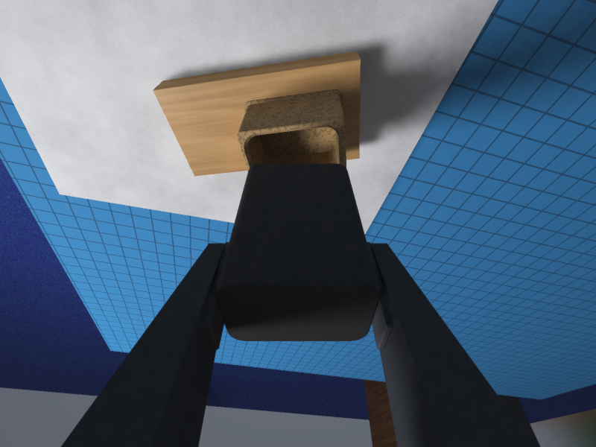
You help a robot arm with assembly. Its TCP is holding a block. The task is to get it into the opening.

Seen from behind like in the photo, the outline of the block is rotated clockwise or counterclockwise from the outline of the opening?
clockwise
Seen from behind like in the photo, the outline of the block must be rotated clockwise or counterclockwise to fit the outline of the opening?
counterclockwise
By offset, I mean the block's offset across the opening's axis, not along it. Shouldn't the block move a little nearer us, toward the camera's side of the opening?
Yes
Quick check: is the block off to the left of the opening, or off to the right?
It's off to the right.
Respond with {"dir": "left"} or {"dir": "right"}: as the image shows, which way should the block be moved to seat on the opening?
{"dir": "left"}
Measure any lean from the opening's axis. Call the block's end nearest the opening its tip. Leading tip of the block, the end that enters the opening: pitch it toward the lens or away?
Toward the lens
